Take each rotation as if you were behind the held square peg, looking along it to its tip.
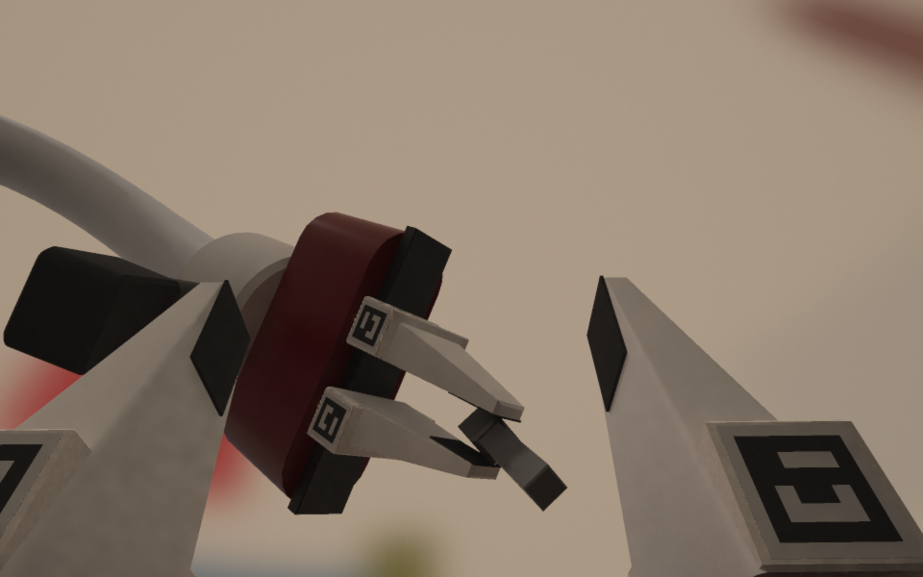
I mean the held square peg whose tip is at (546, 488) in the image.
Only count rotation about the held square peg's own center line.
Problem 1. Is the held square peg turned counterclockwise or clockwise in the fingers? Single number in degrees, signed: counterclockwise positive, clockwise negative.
26.6
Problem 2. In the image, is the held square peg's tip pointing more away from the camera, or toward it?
Toward
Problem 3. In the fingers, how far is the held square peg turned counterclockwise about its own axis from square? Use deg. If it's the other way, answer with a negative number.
26.6
